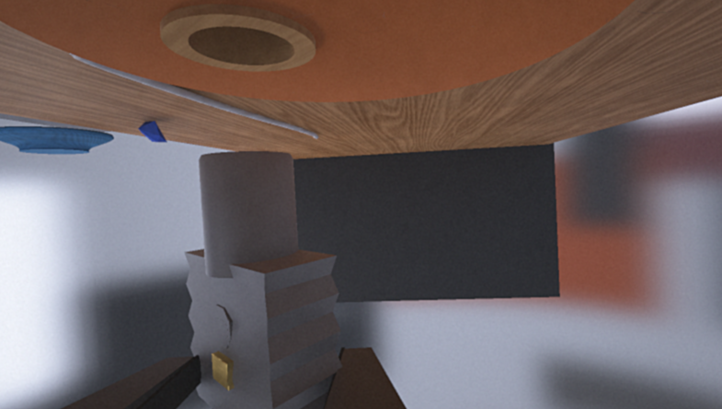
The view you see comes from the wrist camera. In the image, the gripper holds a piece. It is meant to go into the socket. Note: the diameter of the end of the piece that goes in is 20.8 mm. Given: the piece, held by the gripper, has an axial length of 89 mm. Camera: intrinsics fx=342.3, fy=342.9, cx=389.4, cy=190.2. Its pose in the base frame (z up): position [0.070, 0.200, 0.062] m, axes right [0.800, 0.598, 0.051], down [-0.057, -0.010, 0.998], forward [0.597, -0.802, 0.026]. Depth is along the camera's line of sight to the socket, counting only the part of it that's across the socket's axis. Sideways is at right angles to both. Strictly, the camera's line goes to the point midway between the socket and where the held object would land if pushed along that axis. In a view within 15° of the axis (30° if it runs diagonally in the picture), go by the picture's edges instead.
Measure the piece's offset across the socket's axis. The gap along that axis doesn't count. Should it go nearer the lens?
No
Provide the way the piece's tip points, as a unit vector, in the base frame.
[0.00, 0.00, -1.00]
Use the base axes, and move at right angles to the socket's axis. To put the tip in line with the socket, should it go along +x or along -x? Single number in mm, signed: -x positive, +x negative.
-1.1
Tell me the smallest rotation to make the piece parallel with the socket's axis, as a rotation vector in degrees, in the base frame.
[0, 0, 0]
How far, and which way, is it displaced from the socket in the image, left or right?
0.7 mm left
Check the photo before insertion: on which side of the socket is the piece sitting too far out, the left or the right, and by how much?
The left, 0.7 mm
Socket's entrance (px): (244, 48)
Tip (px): (247, 155)
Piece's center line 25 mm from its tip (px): (254, 259)
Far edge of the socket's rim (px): (245, 65)
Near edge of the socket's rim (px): (243, 27)
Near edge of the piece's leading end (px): (247, 151)
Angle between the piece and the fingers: 90°
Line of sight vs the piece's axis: 85°
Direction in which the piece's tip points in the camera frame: [-0.05, -1.00, -0.03]
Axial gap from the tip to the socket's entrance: 26.0 mm
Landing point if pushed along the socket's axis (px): (241, 45)
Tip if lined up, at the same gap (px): (251, 155)
